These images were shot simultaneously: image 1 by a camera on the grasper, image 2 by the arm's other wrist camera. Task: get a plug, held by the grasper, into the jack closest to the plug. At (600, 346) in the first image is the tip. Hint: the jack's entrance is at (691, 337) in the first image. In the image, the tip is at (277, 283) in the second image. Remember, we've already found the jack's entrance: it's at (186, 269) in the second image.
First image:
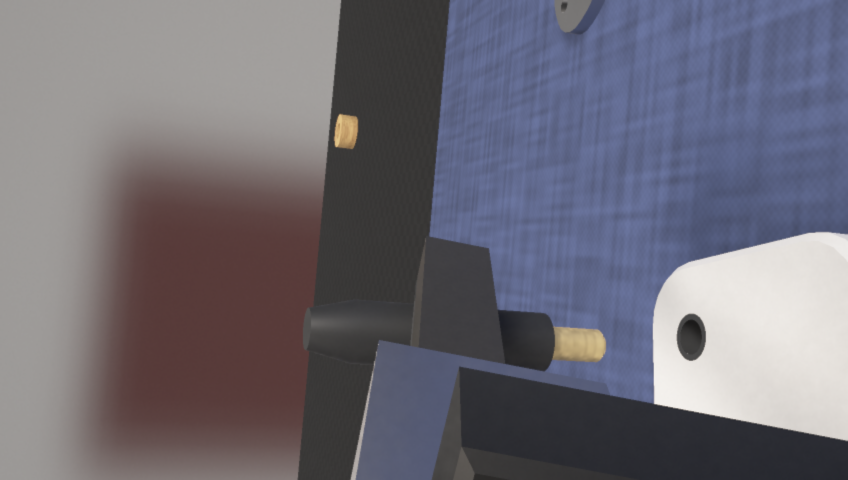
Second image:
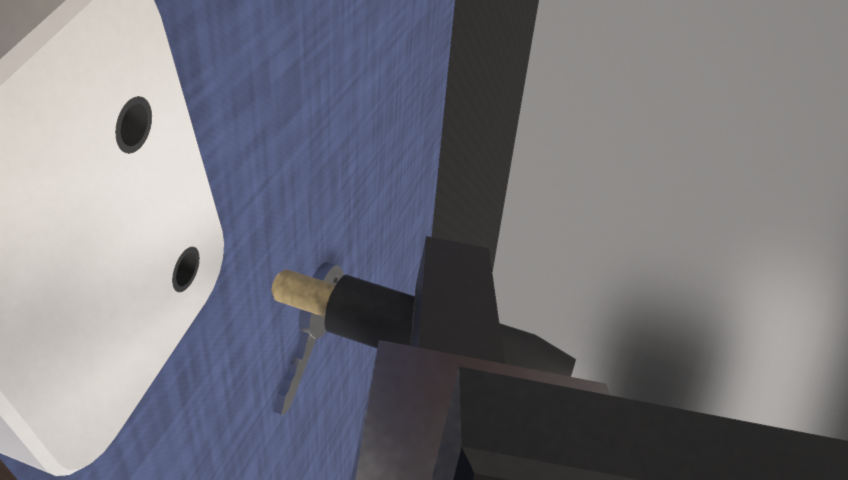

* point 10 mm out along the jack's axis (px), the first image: (641, 333)
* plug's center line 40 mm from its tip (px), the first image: (370, 332)
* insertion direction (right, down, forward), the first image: [0.95, 0.09, 0.30]
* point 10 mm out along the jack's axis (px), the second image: (237, 286)
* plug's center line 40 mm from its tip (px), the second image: (507, 358)
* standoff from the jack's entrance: 17.0 mm
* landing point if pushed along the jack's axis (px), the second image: (187, 254)
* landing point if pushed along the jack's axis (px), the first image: (686, 351)
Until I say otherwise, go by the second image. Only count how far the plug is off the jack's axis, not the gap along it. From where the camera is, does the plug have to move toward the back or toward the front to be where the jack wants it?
back
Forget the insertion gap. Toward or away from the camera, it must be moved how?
Away from the camera
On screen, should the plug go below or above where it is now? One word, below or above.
below
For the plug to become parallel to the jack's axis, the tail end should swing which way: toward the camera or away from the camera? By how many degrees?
0°
